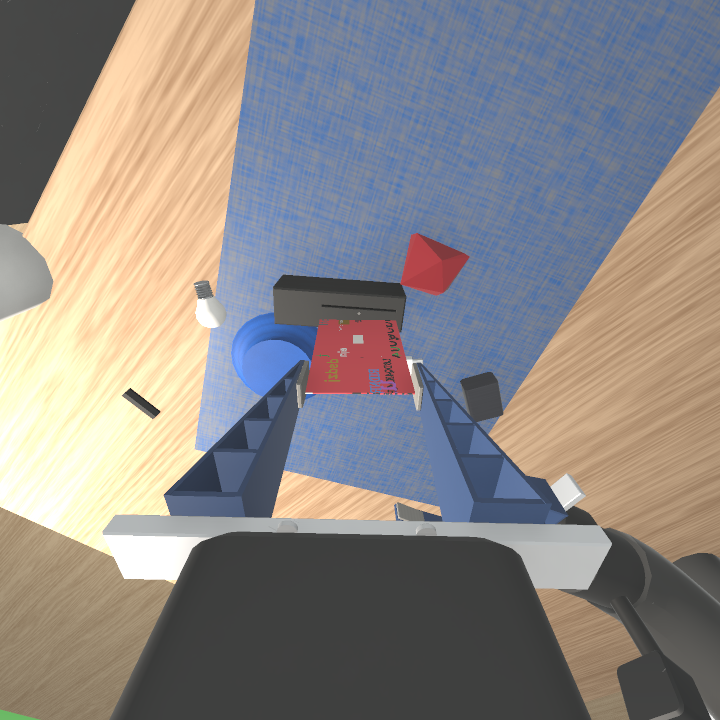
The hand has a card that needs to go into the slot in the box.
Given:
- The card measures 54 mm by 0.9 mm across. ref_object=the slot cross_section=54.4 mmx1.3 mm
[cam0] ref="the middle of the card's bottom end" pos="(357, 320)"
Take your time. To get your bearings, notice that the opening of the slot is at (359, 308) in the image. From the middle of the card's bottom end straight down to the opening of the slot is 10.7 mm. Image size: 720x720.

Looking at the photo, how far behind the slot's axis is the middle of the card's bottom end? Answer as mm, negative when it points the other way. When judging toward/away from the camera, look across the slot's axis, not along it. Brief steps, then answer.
Tip at (357, 320), slot at (359, 308)
Gap along the axis ≈ 10.7 mm
Pushed straight in, it lands at (358, 315)
Its miss has a component of 6.8 px away from the viewer
Scale that way ≈ 1.29 px/mm
Offset = 6.8 / 1.29 = 5.3 mm
Answer: 5.3

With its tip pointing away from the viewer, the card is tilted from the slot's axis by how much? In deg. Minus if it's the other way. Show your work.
Tip at (357, 320)
50 mm back along its center line: (359, 356)
If it were straight, that would be at (357, 352)
The difference has a component of 4.0 px away from the viewer
At about 1.53 px/mm, that's 4.0 / 1.53 = 2.6 mm
Its rear end leans asin(2.6 / 50) = 3° that way, so its tip points toward the viewer
Answer: -3

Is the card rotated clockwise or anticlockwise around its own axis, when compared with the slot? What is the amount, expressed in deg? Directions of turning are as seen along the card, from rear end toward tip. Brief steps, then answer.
Across its tip, its midline runs from (321, 320) to (393, 320)
Matched to the slot, that would run from (321, 318) to (393, 322)
So it's rolled about 3° anticlockwise
Answer: Anticlockwise, 3°

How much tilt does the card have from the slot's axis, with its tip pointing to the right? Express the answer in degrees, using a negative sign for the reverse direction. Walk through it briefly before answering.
Tip at (357, 320)
50 mm back along its center line: (359, 356)
If it were straight, that would be at (357, 352)
The difference has a component of 1.7 px to the right
At about 1.72 px/mm, that's 1.7 / 1.72 = 1.0 mm
Its rear end leans asin(1.0 / 50) = 1° that way, so its tip points to the left
Answer: -1

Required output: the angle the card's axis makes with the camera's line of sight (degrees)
25°

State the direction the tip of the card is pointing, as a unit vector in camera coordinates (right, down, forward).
[-0.02, -0.52, 0.85]
